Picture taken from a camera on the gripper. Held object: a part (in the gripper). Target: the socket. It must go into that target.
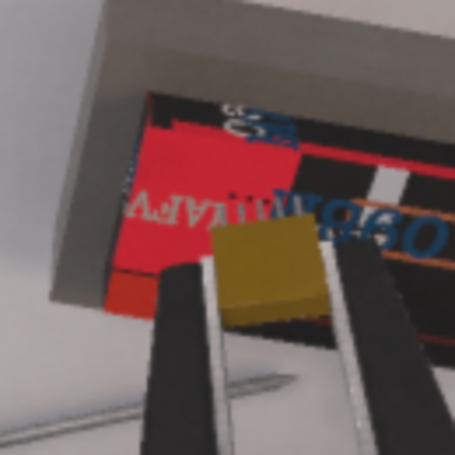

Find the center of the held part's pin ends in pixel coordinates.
[259, 202]

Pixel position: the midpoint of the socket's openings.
[266, 202]

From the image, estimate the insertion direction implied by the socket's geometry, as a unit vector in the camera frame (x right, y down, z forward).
[0.04, -0.52, 0.85]

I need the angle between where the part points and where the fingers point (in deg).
0°

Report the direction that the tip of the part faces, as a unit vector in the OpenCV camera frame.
[0.04, -0.52, 0.85]

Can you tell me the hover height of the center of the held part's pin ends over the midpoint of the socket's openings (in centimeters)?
1.4 cm

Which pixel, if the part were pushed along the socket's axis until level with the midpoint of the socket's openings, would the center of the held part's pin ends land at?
[251, 149]

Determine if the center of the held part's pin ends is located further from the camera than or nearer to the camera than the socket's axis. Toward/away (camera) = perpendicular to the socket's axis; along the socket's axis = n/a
nearer

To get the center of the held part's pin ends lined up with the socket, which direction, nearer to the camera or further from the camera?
further

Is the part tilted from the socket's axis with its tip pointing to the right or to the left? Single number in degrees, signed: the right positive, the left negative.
0

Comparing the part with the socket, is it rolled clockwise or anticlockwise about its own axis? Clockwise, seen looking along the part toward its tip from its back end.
anticlockwise

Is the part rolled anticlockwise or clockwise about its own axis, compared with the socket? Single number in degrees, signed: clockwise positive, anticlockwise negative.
-21

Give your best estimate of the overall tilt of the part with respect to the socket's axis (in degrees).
0°
